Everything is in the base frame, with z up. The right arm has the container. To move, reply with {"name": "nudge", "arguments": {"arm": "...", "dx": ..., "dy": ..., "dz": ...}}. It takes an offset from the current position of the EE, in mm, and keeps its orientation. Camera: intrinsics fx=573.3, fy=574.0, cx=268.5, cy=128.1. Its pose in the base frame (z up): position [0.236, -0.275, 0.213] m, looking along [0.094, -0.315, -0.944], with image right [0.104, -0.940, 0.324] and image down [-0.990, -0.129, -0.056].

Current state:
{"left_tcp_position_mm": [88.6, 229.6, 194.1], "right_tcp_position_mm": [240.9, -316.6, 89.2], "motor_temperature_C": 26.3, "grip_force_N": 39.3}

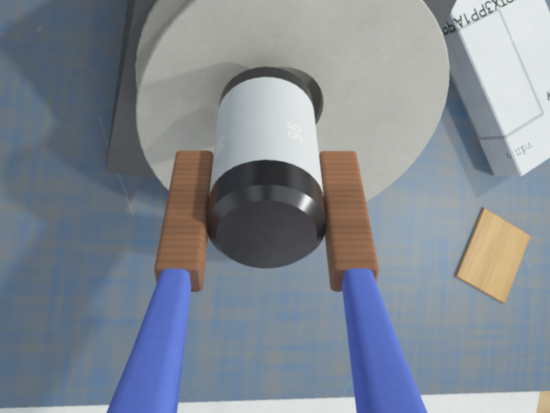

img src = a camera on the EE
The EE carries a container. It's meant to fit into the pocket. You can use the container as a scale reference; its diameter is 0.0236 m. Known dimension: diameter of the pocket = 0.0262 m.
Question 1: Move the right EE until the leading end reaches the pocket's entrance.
{"name": "nudge", "arguments": {"arm": "right", "dx": -0.6, "dy": -5.4, "dz": -6.8}}
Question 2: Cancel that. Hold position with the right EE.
{"name": "nudge", "arguments": {"arm": "right", "dx": 0.0, "dy": 0.0, "dz": 0.0}}
